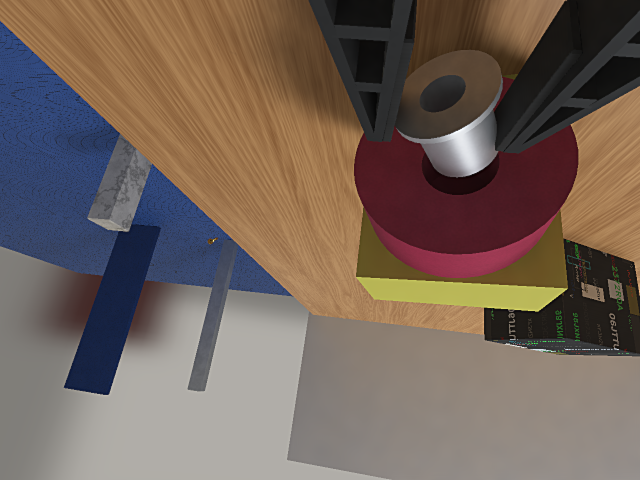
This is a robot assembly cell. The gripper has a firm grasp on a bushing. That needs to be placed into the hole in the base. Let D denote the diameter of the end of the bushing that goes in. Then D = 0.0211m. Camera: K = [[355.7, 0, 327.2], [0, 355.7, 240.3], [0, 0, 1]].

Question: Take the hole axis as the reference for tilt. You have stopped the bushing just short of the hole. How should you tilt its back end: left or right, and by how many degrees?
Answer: Right, 16°
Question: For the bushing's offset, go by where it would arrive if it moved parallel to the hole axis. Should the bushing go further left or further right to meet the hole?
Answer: left
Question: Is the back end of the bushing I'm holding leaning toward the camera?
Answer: No.
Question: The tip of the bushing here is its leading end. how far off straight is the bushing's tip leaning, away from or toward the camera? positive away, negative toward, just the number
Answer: -2°
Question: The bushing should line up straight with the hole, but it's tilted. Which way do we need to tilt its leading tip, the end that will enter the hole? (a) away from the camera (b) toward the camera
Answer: a
